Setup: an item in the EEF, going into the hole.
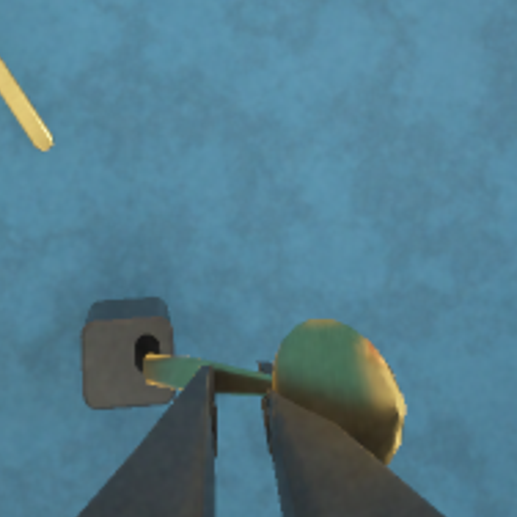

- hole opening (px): [147, 354]
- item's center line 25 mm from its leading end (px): [173, 372]
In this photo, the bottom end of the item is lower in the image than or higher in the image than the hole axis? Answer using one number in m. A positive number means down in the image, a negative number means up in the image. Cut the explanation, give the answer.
-0.0026
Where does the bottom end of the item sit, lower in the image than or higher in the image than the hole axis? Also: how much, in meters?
0.0026 m higher
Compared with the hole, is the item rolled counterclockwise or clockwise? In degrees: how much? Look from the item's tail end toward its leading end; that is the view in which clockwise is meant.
1° clockwise
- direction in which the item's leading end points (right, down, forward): [-0.35, 0.29, 0.89]
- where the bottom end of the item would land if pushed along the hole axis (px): [145, 347]
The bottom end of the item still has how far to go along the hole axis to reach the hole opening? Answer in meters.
Unclear from nearly end-on: about 0.0110 to 0.0390 m. A look from the side would settle it.
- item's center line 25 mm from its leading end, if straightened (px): [148, 391]
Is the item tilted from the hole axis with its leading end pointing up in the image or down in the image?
down
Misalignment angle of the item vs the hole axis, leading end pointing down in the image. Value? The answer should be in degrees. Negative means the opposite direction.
+12
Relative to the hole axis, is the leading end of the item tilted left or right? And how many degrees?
18° left
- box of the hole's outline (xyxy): [134, 334, 160, 374]
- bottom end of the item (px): [147, 368]
